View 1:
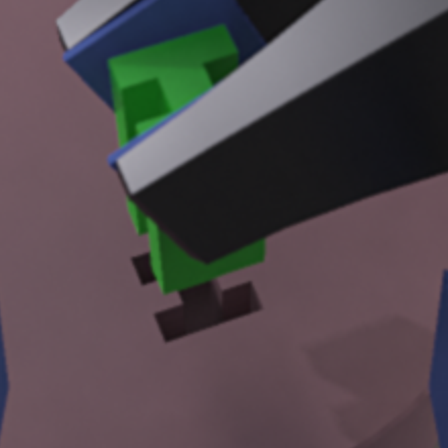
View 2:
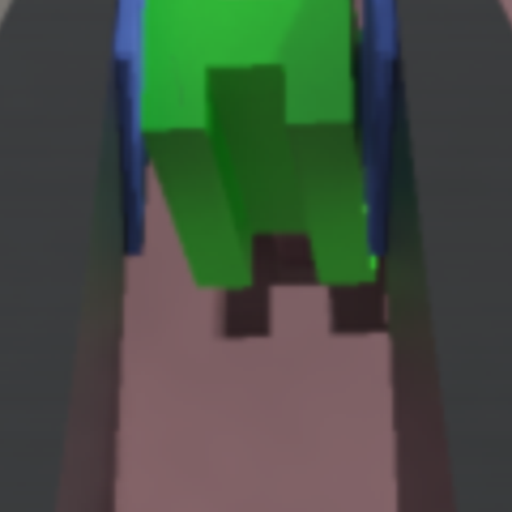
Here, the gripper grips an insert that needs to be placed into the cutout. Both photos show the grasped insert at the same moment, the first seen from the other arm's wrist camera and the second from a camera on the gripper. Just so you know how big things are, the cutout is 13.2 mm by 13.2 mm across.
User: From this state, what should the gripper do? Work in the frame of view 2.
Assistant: It's lined up and straight, so guide it straight in.
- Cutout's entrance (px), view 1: [196, 283]
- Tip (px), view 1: [195, 235]
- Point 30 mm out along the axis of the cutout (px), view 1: [188, 144]
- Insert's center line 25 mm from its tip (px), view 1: [188, 107]
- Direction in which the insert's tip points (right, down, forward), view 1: [0.01, 0.47, 0.88]
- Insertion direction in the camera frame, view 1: [0.01, 0.47, 0.88]
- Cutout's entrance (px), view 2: [298, 252]
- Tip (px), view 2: [285, 201]
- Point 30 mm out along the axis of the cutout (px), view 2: [260, 91]
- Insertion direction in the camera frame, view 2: [0.10, 0.46, 0.88]
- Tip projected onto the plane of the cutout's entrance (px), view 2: [298, 255]
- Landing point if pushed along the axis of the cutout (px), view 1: [198, 282]
